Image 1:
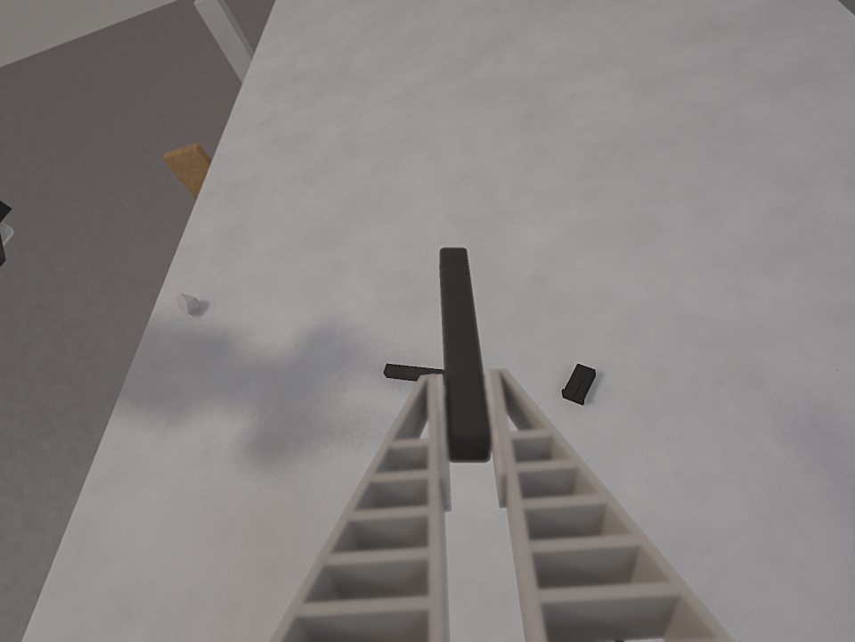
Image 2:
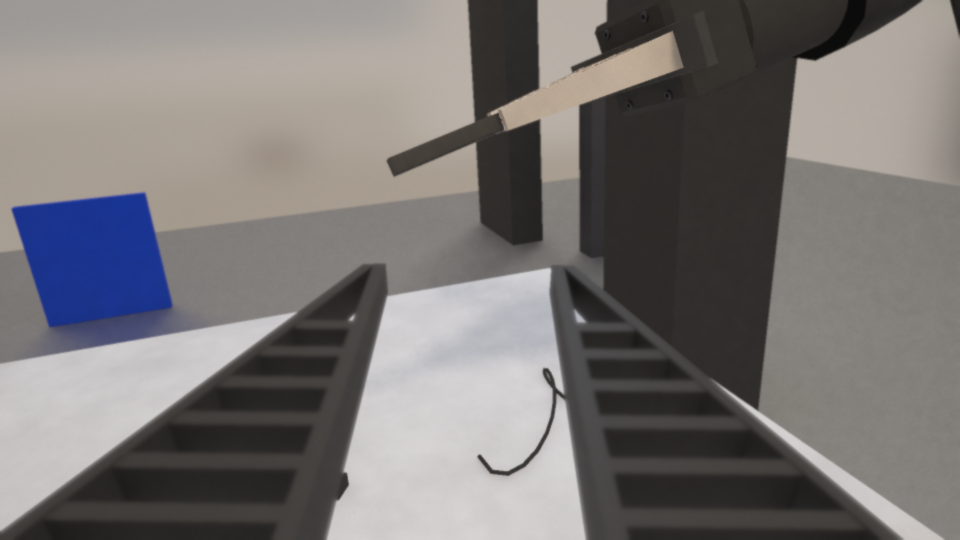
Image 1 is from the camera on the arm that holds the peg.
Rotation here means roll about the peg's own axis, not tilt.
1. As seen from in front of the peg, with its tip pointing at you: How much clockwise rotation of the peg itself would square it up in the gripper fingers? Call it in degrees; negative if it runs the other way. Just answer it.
+6
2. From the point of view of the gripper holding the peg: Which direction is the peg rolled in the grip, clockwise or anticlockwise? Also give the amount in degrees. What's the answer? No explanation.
Clockwise, 6°
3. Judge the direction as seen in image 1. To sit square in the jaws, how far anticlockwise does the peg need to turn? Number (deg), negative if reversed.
+6
